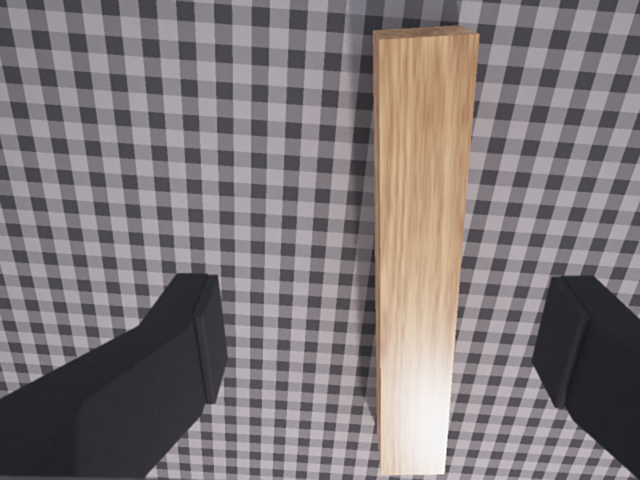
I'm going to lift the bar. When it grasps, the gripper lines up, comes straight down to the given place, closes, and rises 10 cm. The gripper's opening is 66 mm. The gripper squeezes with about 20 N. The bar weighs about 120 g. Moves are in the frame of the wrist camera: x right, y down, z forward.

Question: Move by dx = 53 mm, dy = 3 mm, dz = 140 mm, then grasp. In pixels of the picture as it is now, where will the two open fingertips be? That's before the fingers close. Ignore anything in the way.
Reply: (387, 279) and (524, 280)

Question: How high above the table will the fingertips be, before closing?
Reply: -3 mm

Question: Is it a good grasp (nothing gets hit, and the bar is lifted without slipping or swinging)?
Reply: No.

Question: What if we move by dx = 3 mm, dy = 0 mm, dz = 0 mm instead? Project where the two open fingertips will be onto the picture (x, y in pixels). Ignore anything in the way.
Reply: (240, 317) and (556, 320)

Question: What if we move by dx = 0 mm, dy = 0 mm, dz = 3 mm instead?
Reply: (226, 315) and (532, 317)

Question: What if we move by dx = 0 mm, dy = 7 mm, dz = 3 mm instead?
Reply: (226, 346) and (533, 349)
